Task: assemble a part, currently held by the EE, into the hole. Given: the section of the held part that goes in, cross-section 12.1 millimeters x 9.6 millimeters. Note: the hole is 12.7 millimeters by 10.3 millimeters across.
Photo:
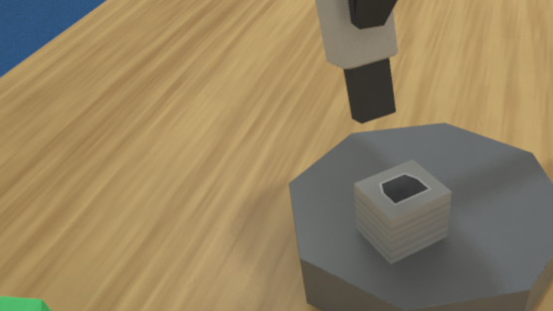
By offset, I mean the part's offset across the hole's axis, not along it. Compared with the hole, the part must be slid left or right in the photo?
Right

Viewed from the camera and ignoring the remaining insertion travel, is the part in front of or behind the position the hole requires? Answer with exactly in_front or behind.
behind

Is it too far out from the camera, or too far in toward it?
Too far out from the camera, 11.7 mm.

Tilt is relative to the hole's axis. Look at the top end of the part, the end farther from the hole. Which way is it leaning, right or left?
Left

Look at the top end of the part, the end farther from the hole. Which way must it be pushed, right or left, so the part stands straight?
Right

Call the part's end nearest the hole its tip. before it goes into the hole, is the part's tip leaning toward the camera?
yes
